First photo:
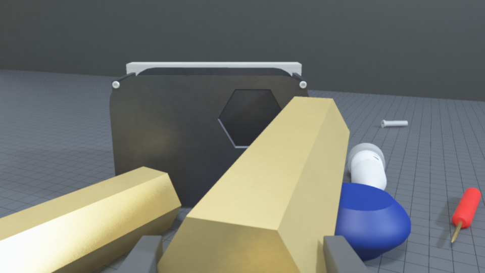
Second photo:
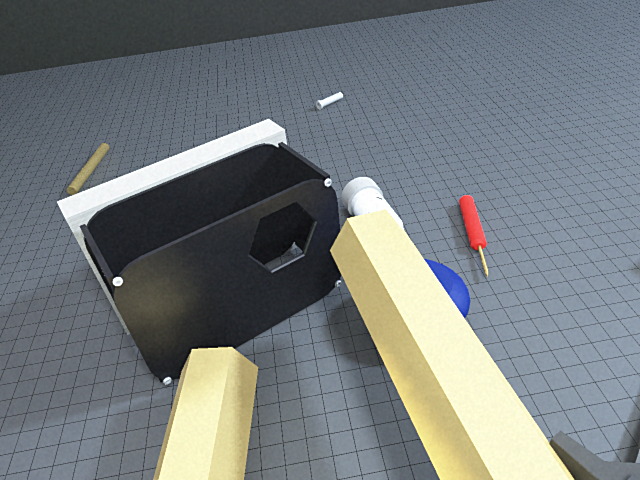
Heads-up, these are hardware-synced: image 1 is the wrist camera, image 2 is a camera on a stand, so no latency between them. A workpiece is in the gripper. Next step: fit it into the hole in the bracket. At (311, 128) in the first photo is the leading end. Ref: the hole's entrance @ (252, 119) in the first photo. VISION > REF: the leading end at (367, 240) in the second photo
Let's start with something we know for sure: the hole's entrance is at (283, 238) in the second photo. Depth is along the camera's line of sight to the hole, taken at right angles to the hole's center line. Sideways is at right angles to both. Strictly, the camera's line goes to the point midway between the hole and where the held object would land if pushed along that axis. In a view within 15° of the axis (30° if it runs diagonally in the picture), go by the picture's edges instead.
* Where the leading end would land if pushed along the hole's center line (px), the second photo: (331, 211)
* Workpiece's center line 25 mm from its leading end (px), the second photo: (385, 272)

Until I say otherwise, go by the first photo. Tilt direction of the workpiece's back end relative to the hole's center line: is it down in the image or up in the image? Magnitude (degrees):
1° down

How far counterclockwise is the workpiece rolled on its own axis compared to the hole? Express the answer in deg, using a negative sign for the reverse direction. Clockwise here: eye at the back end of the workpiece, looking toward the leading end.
0

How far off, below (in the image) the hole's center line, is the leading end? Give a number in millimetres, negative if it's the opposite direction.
-1.7
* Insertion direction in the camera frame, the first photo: [-0.02, -0.26, 0.96]
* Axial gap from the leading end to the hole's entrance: 32.8 mm
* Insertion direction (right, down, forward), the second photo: [-0.56, -0.49, 0.66]
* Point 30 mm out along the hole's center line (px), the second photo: (314, 267)
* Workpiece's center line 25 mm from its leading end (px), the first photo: (305, 141)
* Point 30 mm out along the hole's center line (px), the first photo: (254, 130)
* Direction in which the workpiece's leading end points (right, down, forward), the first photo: [0.29, -0.28, 0.92]
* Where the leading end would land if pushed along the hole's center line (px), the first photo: (302, 116)

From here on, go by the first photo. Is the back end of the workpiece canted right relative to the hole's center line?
No

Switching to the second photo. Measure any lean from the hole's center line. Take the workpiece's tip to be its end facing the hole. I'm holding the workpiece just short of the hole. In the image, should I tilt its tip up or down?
Down

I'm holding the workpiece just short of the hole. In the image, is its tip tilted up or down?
Up
